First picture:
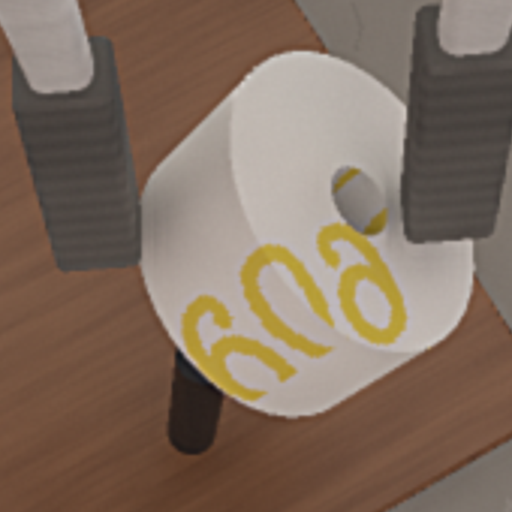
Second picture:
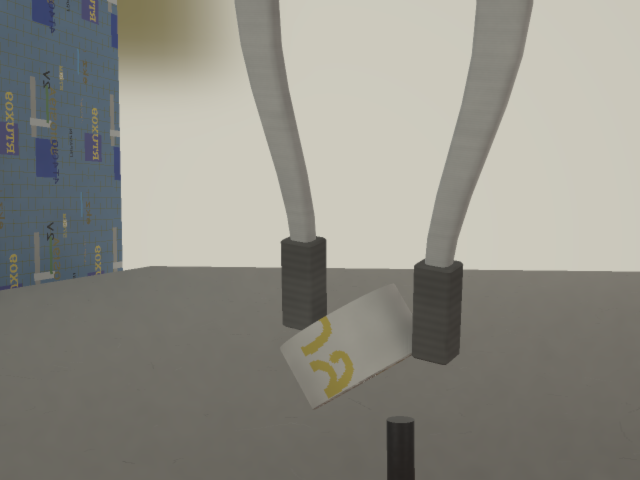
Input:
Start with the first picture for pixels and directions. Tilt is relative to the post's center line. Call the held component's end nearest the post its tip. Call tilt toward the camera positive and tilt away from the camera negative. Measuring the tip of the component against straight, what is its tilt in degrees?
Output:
+12.3°

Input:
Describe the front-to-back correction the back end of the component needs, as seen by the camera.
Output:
Leaning toward the camera

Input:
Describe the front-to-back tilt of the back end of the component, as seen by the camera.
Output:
Leaning away from the camera

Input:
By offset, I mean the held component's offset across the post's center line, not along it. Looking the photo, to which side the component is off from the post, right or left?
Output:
Right

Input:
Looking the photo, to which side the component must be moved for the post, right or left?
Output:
Left

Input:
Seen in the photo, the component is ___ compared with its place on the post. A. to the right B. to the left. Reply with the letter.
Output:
A

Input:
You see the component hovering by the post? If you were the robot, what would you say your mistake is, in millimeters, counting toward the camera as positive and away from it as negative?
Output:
-5.3 mm

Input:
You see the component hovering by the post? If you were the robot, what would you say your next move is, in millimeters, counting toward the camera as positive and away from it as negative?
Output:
+5.3 mm

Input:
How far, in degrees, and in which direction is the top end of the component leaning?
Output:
29.2° to the right

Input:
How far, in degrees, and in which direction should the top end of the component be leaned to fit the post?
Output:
29.2° to the left
